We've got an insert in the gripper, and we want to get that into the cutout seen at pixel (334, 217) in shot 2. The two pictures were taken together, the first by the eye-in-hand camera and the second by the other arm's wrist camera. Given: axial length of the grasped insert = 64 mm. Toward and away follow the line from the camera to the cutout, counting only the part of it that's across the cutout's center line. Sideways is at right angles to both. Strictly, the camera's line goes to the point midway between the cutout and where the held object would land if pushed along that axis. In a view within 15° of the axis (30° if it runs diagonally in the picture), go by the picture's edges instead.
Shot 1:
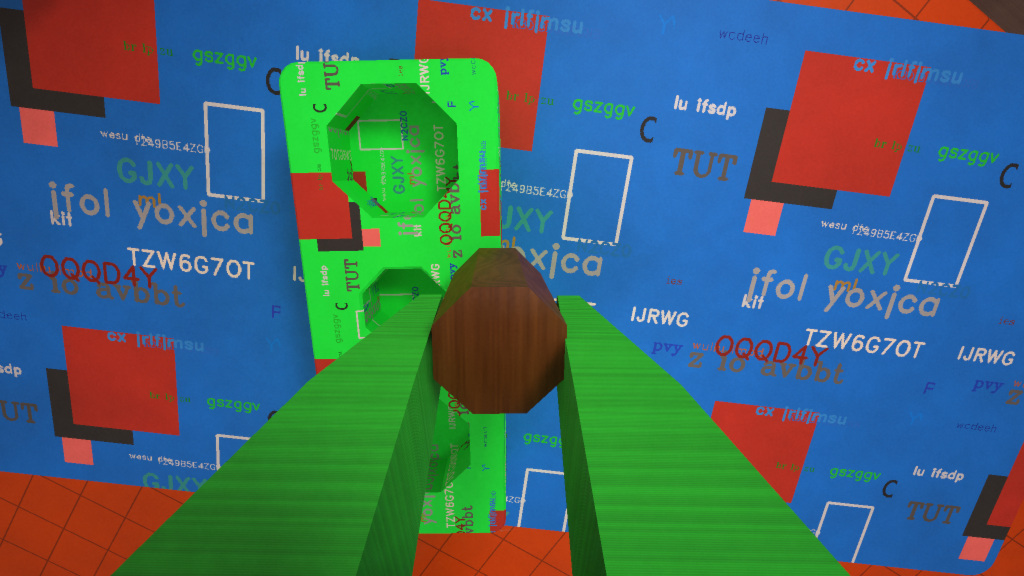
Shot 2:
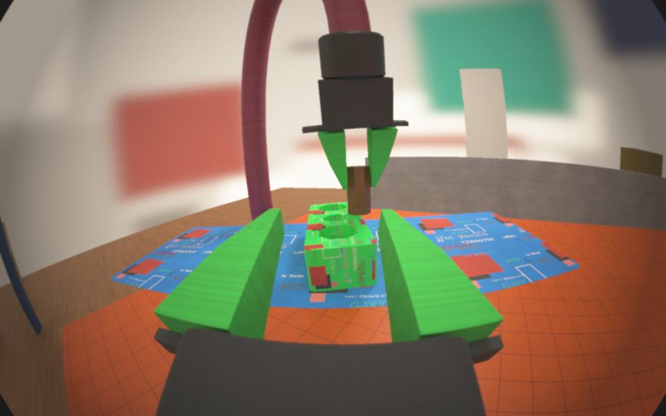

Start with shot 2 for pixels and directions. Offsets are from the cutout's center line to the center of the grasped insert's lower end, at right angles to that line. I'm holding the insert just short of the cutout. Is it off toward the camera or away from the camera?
It's off away from the camera.
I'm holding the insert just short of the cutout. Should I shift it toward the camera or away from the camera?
I should shift it toward the camera.
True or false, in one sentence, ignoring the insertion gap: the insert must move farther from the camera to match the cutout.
False, it must not move farther from the camera.
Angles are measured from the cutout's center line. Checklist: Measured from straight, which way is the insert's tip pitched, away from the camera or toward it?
The tip is pitched 1.7° toward the camera.
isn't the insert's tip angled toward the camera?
yes
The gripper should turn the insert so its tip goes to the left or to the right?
So the tip goes to the right.
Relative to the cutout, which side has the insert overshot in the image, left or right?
Right
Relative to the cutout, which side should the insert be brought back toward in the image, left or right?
Left
